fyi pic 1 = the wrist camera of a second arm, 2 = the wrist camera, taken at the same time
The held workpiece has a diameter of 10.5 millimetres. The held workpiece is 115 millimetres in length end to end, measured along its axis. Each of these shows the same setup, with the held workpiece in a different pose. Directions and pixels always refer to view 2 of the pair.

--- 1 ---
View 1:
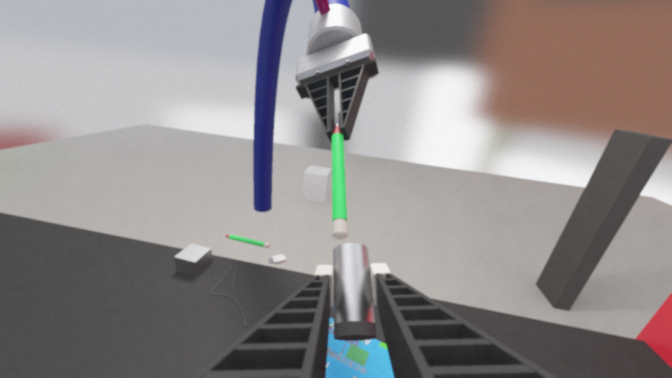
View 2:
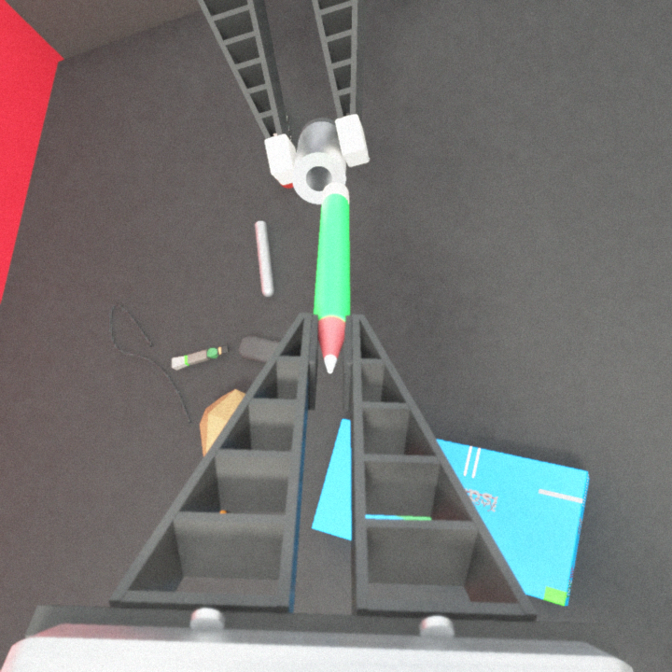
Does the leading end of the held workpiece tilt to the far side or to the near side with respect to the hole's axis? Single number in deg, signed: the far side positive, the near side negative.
0
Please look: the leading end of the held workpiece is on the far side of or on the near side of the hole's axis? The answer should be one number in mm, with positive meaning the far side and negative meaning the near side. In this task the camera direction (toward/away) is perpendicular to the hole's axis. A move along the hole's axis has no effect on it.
1.4
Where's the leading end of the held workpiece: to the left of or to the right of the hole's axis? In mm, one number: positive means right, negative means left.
7.2
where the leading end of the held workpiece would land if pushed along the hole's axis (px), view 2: (336, 183)

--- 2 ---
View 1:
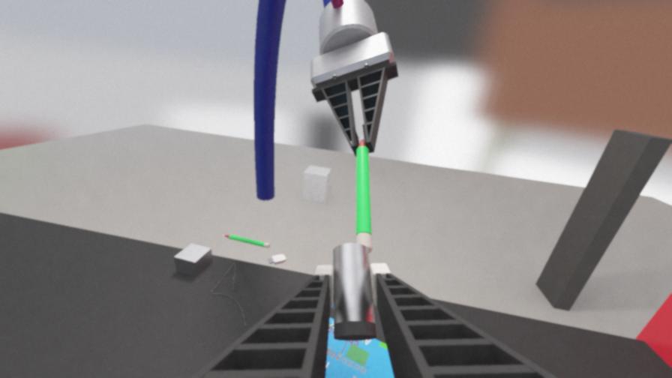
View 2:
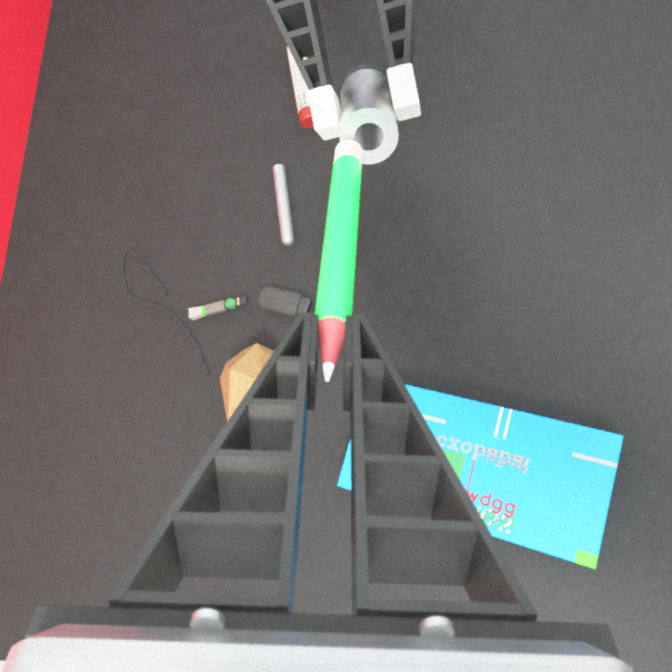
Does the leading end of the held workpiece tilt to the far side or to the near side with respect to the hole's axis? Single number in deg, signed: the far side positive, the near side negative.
-5
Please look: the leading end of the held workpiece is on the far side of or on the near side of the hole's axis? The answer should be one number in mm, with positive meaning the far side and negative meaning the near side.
5.1
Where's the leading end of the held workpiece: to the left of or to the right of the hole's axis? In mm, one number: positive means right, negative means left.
-7.7
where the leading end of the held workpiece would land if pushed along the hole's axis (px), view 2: (349, 150)

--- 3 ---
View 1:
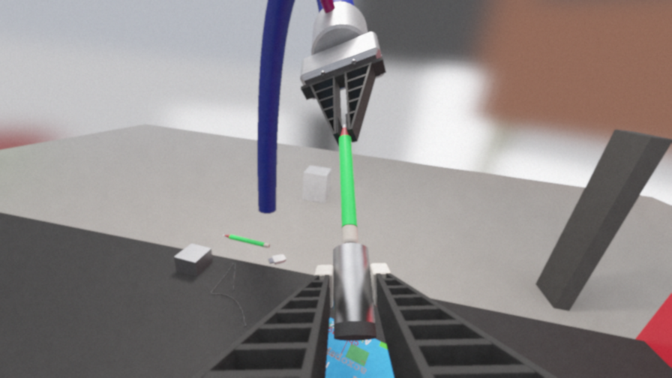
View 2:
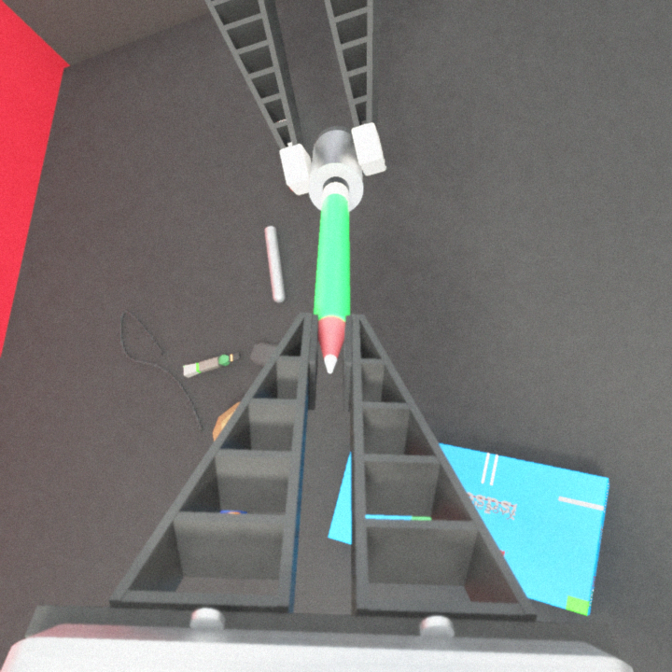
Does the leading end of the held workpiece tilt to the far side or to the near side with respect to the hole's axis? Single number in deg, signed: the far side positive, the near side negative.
0
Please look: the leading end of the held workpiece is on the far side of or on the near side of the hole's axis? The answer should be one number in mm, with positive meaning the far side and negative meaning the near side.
0.0
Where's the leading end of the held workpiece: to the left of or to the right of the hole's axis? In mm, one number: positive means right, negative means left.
0.0
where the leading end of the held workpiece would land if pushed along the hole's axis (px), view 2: (335, 189)

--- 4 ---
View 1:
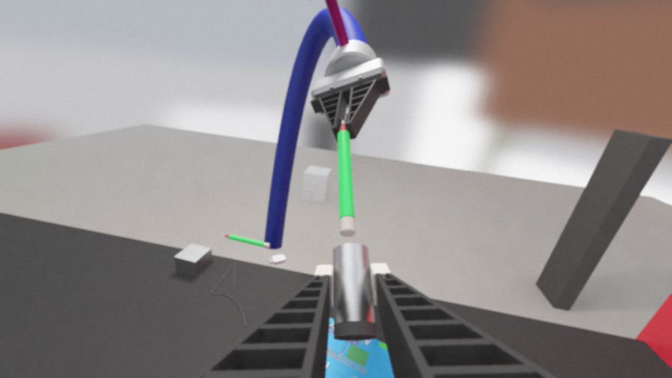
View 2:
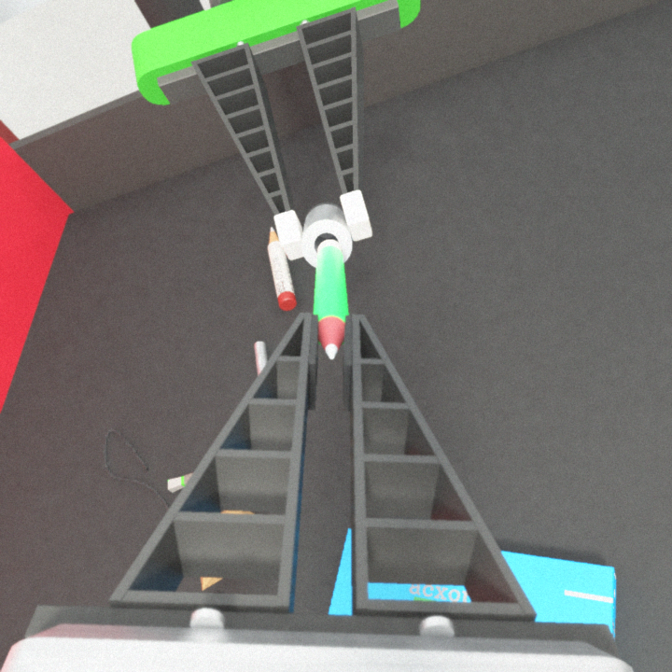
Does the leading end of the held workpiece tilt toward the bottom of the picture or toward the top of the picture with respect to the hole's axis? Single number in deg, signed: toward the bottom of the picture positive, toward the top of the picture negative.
0
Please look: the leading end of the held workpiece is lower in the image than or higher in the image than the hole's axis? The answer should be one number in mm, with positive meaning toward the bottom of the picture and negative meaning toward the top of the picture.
0.1
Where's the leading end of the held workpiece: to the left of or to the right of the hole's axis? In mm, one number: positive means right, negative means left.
1.4
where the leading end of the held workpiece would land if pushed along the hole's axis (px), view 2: (329, 245)

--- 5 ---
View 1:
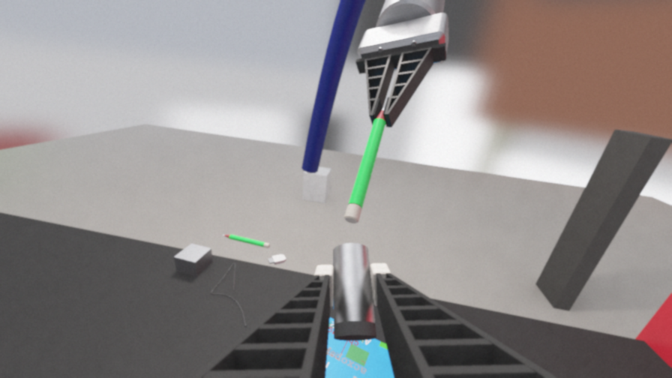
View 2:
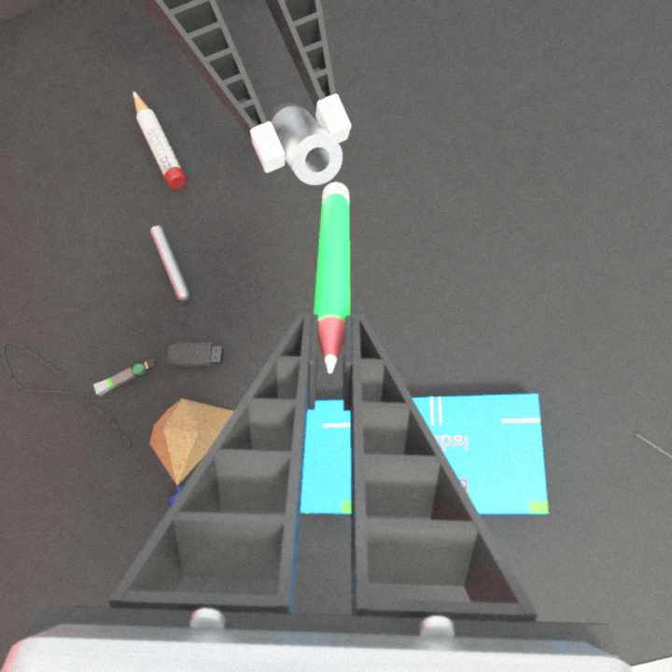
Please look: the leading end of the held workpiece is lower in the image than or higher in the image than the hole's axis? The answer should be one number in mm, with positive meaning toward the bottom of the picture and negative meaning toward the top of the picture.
5.5
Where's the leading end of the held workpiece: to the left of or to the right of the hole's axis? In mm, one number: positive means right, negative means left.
0.2
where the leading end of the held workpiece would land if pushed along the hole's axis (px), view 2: (318, 172)

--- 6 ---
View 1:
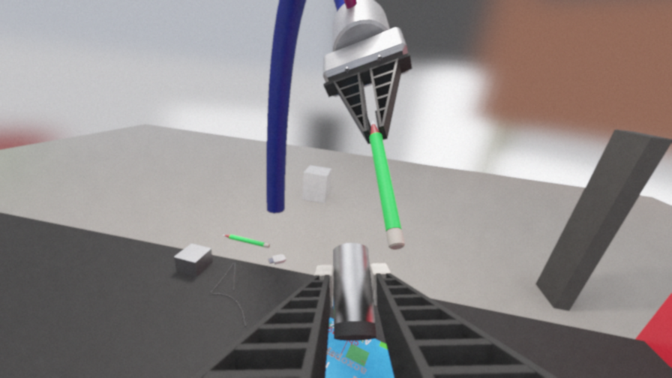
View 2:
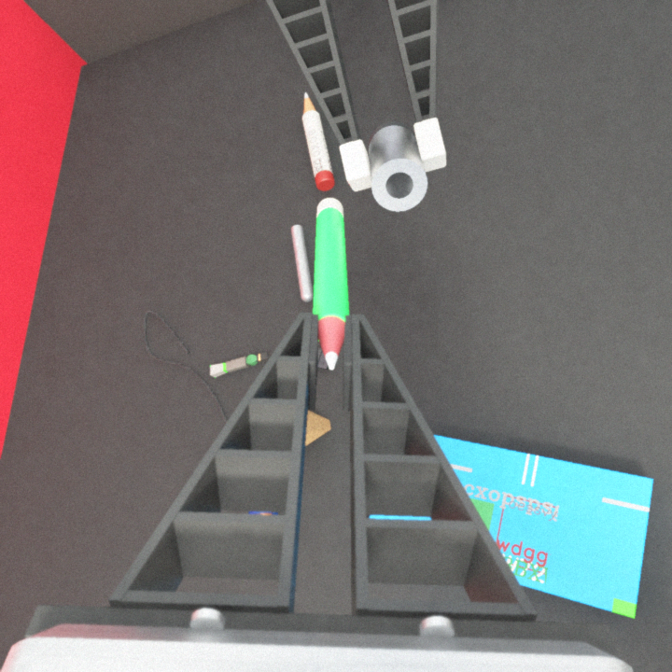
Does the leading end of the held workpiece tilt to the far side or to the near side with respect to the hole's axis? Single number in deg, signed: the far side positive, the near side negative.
4
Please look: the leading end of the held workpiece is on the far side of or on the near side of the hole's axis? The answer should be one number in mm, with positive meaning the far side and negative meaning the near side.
7.3
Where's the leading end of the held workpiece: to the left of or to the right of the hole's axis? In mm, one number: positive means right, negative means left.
-28.5
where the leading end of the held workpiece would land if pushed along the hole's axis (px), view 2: (330, 207)
